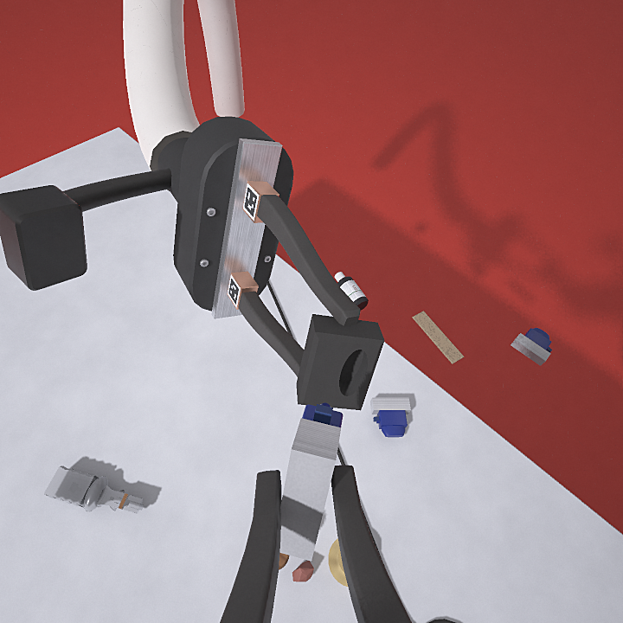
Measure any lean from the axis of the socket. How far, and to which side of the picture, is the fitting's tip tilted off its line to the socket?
12° to the right
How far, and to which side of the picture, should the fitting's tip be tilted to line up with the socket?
12° to the left
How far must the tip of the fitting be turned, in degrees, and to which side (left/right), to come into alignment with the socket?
12 degrees, left
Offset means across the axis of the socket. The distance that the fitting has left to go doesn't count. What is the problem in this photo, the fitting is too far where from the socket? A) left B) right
A
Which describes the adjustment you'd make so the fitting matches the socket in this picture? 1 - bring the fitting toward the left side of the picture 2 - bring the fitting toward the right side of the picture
2
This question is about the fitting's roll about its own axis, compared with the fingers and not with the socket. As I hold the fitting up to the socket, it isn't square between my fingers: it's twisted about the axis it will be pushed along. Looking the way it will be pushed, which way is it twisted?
Clockwise
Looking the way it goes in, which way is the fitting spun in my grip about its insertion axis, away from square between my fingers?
Clockwise
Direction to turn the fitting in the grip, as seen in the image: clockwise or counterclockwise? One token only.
counterclockwise
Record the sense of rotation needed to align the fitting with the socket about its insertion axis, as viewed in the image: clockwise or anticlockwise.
clockwise
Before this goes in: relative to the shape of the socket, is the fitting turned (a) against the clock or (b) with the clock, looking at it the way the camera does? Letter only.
a
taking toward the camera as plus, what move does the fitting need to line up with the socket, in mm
-4.2 mm
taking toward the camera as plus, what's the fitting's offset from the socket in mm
+4.2 mm
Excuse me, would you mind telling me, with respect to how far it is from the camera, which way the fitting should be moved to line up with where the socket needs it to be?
Farther from the camera
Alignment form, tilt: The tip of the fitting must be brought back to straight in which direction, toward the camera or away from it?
The tip must be brought back 11° toward the camera.
